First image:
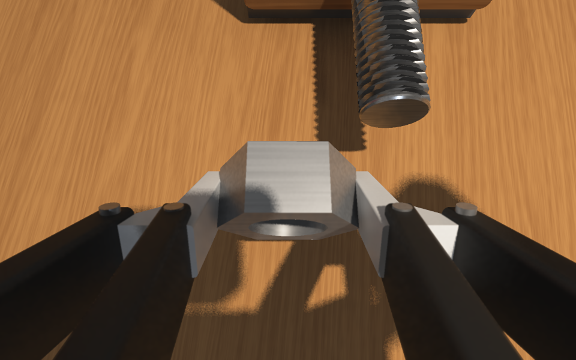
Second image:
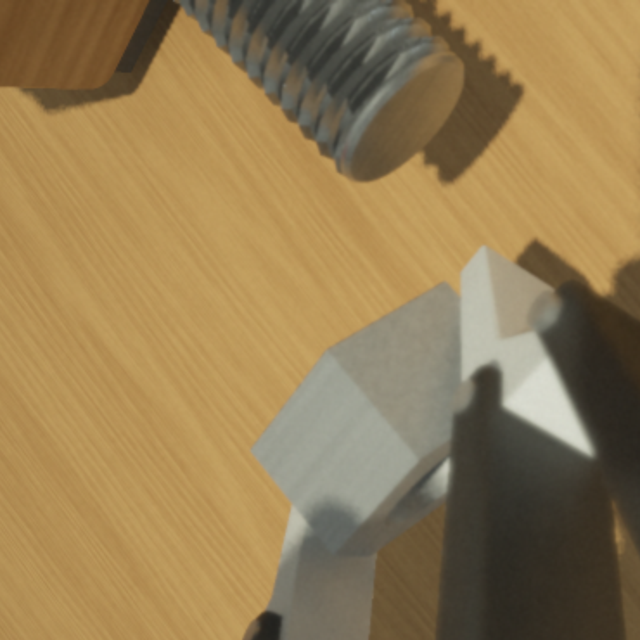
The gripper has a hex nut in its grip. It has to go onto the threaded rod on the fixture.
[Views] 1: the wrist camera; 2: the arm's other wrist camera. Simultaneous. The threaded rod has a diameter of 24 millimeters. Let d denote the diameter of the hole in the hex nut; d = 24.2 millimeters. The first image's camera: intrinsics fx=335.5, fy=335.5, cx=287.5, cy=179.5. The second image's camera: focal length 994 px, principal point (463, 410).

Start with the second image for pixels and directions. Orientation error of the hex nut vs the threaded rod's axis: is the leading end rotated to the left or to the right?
Right

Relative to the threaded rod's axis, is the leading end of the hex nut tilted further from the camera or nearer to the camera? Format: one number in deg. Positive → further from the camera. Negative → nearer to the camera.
4

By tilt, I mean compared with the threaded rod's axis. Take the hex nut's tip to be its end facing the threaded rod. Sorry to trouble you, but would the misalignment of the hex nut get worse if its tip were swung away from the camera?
Yes

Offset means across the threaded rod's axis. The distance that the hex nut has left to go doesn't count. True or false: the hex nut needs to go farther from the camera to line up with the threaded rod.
False

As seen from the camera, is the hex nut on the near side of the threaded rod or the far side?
far

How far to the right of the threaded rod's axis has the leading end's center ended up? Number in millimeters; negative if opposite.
-31.0

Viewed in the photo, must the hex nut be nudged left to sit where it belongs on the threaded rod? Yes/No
No
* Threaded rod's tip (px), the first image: (394, 114)
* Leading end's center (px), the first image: (288, 167)
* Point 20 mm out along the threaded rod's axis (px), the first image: (399, 171)
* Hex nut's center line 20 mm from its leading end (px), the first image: (287, 227)
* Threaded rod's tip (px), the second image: (408, 124)
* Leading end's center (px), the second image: (364, 378)
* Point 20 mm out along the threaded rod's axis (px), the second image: (504, 221)
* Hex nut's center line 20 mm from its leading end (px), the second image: (444, 473)
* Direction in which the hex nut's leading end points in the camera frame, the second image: [-0.64, -0.74, 0.21]
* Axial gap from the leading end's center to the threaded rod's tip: 18.0 mm
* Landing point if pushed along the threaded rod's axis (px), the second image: (290, 298)
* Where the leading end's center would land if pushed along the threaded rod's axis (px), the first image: (288, 117)

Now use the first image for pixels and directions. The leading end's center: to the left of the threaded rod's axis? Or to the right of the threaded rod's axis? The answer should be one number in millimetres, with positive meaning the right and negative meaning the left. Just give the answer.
-35.6
